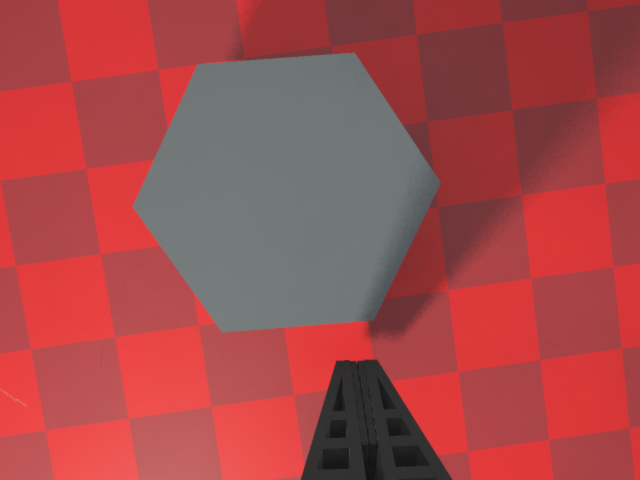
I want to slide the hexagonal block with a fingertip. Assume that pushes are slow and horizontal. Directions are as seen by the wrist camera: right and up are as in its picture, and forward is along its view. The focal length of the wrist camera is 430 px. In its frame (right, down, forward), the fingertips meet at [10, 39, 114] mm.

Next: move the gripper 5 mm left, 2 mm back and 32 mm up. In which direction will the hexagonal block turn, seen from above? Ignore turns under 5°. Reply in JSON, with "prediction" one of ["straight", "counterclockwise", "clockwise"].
{"prediction": "counterclockwise"}

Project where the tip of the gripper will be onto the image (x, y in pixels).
[337, 265]
